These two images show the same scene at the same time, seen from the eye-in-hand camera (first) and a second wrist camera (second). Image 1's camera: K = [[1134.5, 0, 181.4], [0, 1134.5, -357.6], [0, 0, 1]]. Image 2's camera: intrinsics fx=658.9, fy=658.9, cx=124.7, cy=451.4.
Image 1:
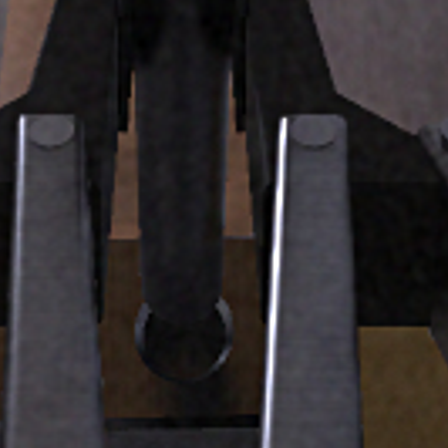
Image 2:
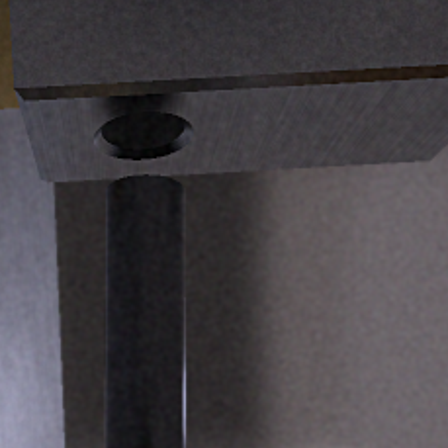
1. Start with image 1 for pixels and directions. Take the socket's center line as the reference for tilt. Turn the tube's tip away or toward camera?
toward

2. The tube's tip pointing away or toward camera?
away

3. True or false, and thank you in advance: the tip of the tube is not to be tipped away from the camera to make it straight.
True

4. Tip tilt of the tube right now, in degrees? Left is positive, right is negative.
+3°

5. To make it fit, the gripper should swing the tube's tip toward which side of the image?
Right

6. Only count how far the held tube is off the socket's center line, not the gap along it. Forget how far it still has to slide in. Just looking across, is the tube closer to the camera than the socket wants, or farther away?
farther away

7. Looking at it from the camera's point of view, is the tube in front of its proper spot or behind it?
behind
